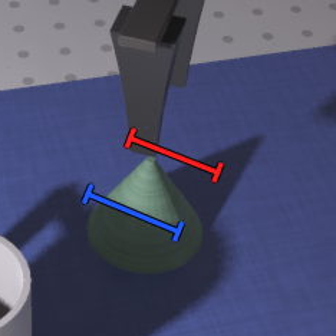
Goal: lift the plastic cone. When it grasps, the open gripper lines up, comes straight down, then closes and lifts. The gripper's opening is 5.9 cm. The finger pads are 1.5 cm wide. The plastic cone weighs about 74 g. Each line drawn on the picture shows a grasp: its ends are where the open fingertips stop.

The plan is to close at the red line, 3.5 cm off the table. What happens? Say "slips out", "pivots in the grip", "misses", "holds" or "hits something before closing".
misses
